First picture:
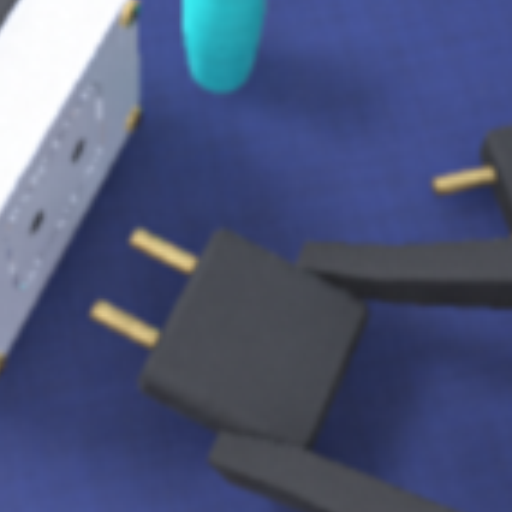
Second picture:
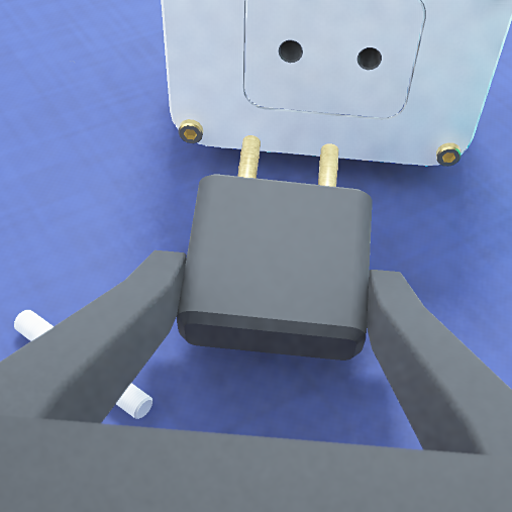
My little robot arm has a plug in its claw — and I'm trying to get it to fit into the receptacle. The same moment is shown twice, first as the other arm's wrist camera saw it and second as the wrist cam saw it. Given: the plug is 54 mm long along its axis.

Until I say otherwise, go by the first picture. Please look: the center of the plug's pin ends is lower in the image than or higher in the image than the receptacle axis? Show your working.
Tip at [114, 271], receptacle at [57, 186]
Gap along the axis ≈ 16.9 mm
Pushed straight in, it lands at [46, 241]
Its miss has a component of 55.7 px down in the image
Scale that way ≈ 4.61 px/mm
Offset = 55.7 / 4.61 = 12.1 mm
Final answer: Lower
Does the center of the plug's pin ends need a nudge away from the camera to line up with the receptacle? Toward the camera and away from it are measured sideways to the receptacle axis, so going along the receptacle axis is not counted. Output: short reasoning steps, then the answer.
The first picture: tip at [114, 271], receptacle at [57, 186]
The second picture: tip at [290, 144], receptacle at [330, 55]
Let g be the gap along the axis, d the offset away from the first picture's camera, and s the offset downward in the first picture
s ≈ 12.1 mm
In the first picture it looks 18.8 mm out along the axis: 0.96 g + 0.27 d - 0.01 s = 18.8
In the second picture it looks 19.9 mm out along the axis: 0.53 g + 0.81 d + 0.26 s = 19.9
Solving: g = 17.0 mm, d = 9.5 mm
Final answer: No
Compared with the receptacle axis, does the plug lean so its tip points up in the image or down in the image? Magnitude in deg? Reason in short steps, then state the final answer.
Tip at [114, 271]
50 mm back along its center line: [317, 379]
If it were straight, that would be at [325, 363]
The difference has a component of 18.3 px down in the image
At about 4.75 px/mm, that's 18.3 / 4.75 = 3.9 mm
Its back end leans asin(3.9 / 50) = 4° that way, so its tip points up in the image
Final answer: 4 degrees up
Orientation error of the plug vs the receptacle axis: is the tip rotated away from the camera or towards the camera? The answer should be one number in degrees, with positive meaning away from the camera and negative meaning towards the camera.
-8
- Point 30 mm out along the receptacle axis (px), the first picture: [183, 239]
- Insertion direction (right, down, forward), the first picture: [-0.91, -0.35, 0.21]
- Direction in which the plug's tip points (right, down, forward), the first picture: [-0.89, -0.45, 0.08]
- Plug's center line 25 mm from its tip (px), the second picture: [282, 228]
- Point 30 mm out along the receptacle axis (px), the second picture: [326, 135]
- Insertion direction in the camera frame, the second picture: [0.05, -0.83, 0.56]
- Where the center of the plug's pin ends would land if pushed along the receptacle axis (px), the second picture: [294, 101]
